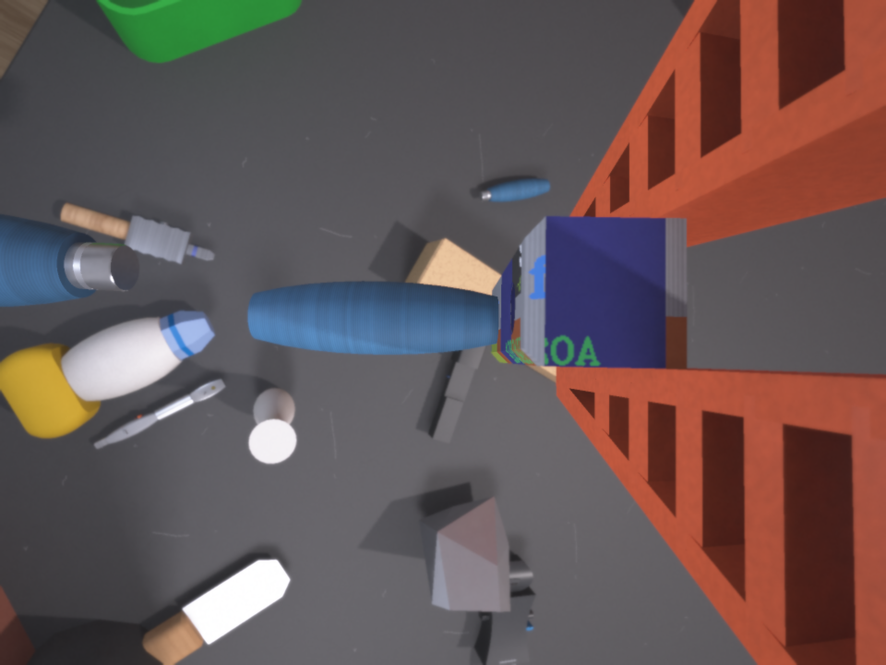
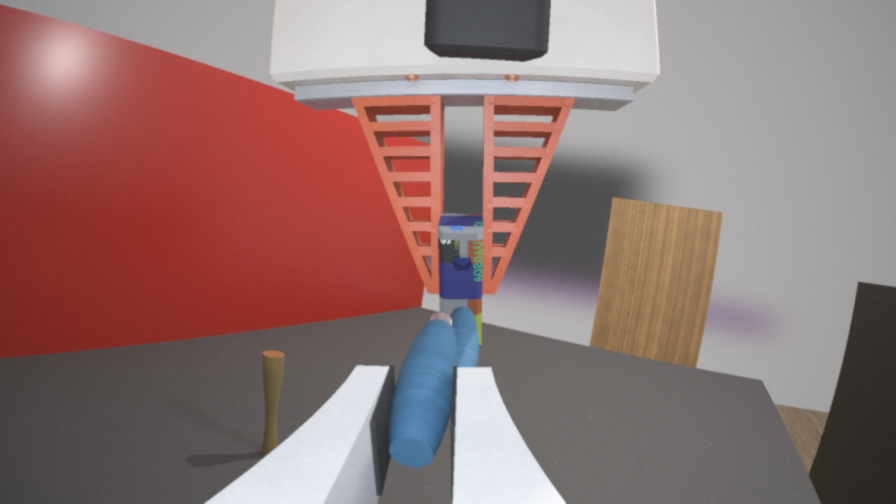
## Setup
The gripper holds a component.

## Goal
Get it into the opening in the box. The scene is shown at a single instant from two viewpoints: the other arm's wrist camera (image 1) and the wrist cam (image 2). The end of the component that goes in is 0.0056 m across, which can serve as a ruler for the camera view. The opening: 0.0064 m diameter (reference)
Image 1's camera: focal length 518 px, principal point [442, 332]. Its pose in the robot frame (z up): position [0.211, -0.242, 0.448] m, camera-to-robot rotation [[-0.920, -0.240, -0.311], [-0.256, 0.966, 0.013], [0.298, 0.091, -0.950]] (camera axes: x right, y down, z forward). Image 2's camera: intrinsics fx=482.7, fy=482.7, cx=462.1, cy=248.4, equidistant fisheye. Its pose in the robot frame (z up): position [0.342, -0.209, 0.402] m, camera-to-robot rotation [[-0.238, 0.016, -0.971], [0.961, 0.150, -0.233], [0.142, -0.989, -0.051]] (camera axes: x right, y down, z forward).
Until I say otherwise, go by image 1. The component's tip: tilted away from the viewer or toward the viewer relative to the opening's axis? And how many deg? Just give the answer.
1 degree toward
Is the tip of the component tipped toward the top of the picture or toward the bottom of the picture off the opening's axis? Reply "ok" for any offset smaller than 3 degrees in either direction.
ok
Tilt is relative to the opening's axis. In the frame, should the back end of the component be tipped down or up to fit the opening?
down
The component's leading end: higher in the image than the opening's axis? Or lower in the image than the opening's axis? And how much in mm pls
4.1 mm higher
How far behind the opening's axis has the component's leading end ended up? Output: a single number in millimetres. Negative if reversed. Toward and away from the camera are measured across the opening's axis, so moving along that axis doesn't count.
-3.1
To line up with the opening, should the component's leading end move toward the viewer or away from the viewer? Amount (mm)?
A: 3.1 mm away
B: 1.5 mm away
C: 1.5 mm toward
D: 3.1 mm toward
A
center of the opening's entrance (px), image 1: [511, 308]
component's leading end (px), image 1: [125, 268]
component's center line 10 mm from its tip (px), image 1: [44, 263]
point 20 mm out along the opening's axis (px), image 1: [351, 305]
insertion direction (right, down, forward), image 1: [1.00, 0.02, -0.01]
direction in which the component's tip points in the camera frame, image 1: [1.00, 0.06, -0.04]
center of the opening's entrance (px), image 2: [462, 262]
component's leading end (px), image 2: [441, 321]
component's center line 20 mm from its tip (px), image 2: [430, 369]
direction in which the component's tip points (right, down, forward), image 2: [0.08, -0.38, 0.92]
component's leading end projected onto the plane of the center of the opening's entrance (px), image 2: [451, 252]
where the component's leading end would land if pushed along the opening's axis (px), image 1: [515, 274]
